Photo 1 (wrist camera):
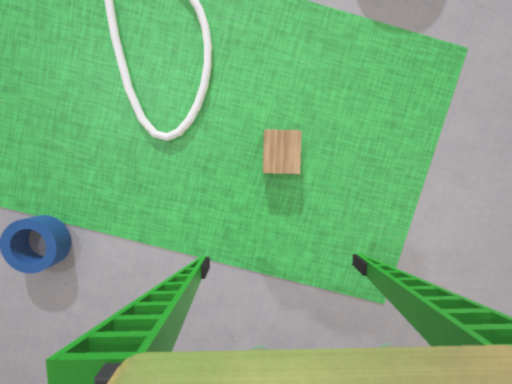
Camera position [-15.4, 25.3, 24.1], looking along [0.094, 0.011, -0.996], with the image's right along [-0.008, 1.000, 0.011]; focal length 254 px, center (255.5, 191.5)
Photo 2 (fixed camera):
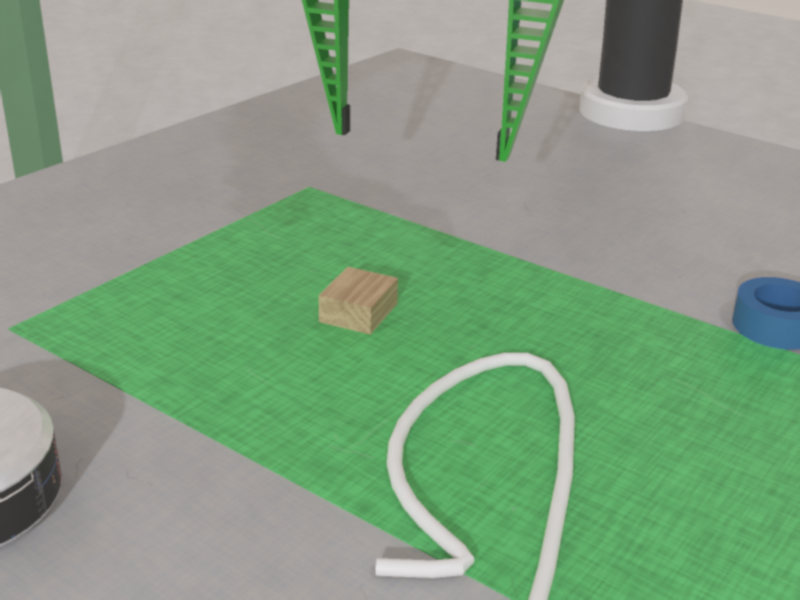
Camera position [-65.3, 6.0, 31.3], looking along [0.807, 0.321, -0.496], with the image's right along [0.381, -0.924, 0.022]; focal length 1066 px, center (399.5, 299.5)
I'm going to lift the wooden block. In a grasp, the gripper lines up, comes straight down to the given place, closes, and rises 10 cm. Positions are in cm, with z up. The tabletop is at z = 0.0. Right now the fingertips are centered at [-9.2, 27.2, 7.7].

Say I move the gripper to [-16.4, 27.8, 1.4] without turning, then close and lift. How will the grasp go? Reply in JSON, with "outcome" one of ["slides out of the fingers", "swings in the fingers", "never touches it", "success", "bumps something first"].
{"outcome": "success"}

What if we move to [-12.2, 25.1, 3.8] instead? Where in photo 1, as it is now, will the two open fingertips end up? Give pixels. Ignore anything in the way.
[191, 207] and [309, 206]

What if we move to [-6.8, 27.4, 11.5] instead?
[201, 332] and [380, 328]

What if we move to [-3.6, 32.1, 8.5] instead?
[283, 349] and [427, 346]

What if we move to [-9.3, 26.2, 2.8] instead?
[207, 239] and [318, 237]
